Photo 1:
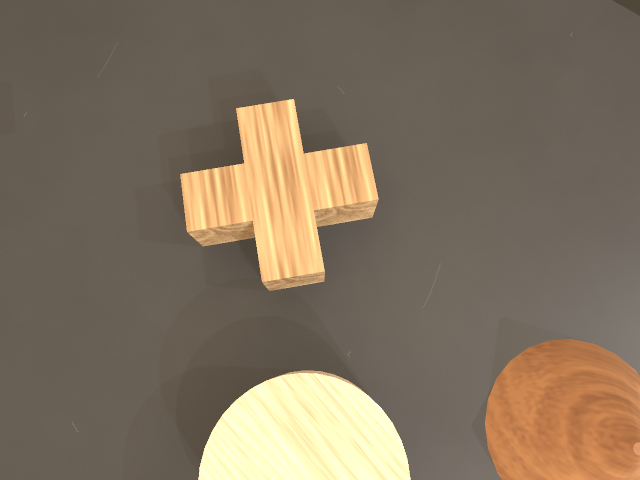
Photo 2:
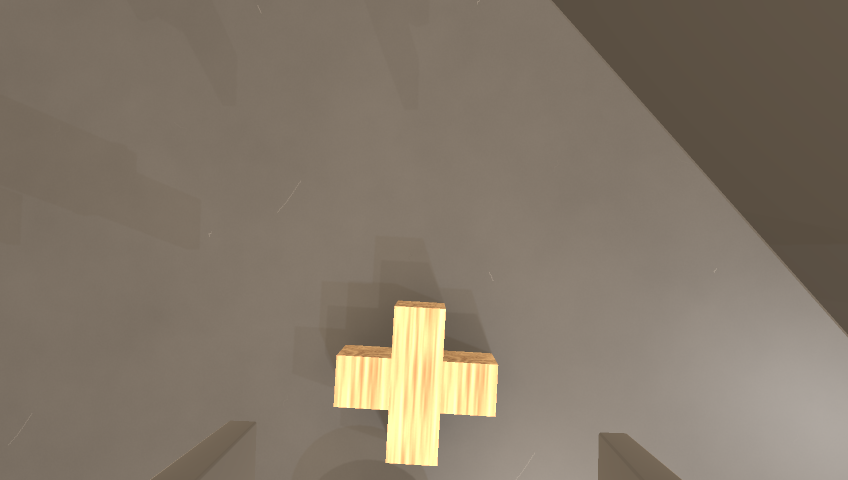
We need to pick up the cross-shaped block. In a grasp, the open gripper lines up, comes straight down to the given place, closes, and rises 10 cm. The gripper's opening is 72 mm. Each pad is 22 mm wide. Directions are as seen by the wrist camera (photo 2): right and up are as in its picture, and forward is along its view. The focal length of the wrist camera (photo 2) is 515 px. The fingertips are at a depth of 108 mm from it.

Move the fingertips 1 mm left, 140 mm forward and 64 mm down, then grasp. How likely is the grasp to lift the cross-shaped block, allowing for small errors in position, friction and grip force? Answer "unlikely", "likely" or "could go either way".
unlikely

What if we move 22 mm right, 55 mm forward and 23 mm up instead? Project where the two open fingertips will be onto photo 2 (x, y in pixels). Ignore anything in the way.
(380, 323) and (608, 330)

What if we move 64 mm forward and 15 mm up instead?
(317, 342) and (532, 348)

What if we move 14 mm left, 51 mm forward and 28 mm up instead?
(263, 308) and (495, 315)

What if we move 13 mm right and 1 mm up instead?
(315, 467) and (658, 478)

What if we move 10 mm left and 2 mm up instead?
(208, 463) and (550, 474)

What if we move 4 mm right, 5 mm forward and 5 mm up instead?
(279, 437) and (606, 448)
